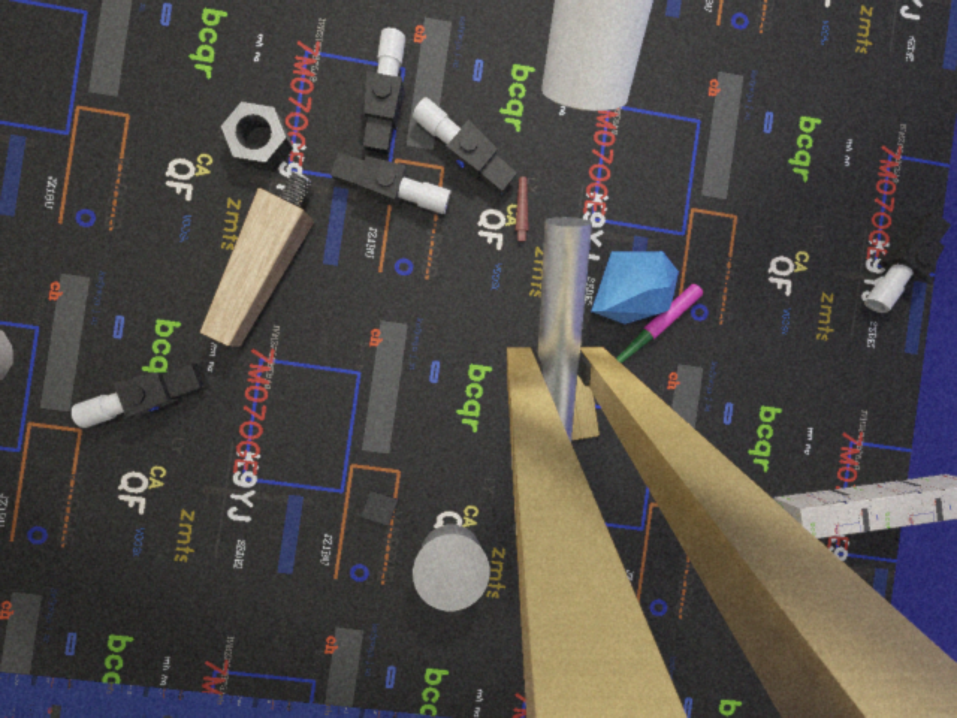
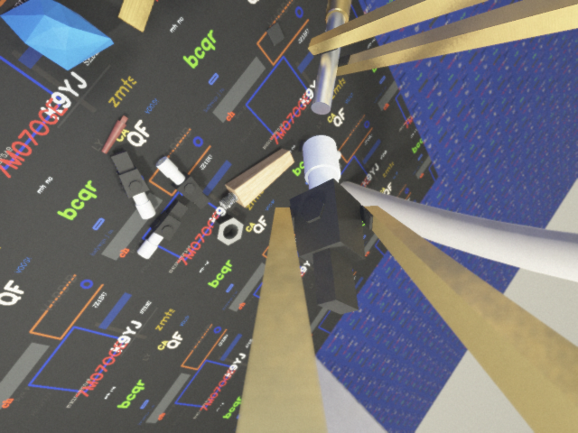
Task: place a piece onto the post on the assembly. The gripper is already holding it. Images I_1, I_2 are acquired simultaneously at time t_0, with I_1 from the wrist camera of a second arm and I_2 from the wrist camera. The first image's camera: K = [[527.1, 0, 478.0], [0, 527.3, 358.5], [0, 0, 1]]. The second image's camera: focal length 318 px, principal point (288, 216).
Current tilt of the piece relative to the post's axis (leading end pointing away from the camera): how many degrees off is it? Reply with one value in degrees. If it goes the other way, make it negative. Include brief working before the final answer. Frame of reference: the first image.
If it were straight, the piece would be seen about 91° from end-on
It's seen about 73° from end-on
Its back end leans 91 - 73 = 18° toward the camera, so its leading end points away from the camera
Answer: 18
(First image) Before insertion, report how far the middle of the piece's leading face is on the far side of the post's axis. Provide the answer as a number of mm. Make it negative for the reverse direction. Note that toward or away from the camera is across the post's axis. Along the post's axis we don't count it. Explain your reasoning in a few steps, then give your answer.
The first image: leading end at (583, 95), post at (568, 221)
The second image: leading end at (319, 147), post at (320, 108)
Let g be the gap along the axis, d the offset away from the first image's camera, and s the offset to the right in the first image
s ≈ 1.3 mm
In the first image it looks 25.0 mm out along the axis: 0.98 g + 0.2 d = 25.0
In the second image it looks 2.8 mm across the axis (right is positive): -0.87 d - 0.49 s = 2.8
Solving: g = 26.3 mm, d = -4.0 mm
Answer: -4.0
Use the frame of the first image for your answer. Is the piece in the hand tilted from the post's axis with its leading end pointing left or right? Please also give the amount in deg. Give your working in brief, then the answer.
Leading end at (583, 95)
10 mm back along its center line: (595, 39)
If it were straight, that would be at (588, 38)
The difference has a component of 6.6 px right
At about 5.26 px/mm, that's 6.6 / 5.26 = 1.3 mm
Its back end leans asin(1.3 / 10) = 7° that way, so its leading end points left
Answer: Left, 7 degrees
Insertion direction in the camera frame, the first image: [0.00, 0.90, 0.44]
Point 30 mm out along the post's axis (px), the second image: (312, 155)
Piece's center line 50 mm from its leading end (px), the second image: (329, 230)
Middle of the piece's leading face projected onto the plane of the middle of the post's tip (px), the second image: (326, 105)
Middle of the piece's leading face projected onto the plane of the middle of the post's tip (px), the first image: (573, 225)
